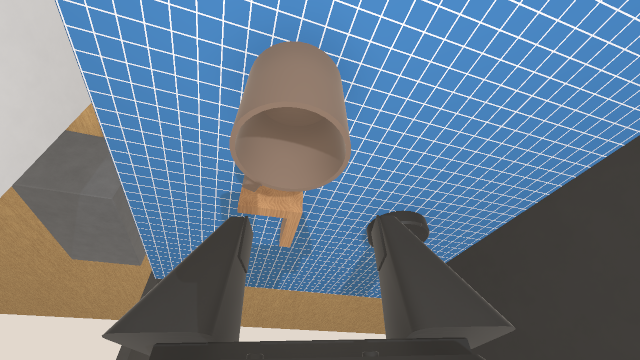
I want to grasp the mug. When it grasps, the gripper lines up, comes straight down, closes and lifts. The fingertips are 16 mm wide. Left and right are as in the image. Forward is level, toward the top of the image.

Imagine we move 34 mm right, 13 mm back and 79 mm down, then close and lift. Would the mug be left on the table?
No

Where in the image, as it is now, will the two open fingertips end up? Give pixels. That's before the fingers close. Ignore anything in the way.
(319, 136) and (401, 136)

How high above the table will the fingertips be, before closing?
68 mm

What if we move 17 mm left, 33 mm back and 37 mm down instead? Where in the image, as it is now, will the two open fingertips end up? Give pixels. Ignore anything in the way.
(242, 203) and (331, 202)

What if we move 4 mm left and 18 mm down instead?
(248, 195) and (361, 194)
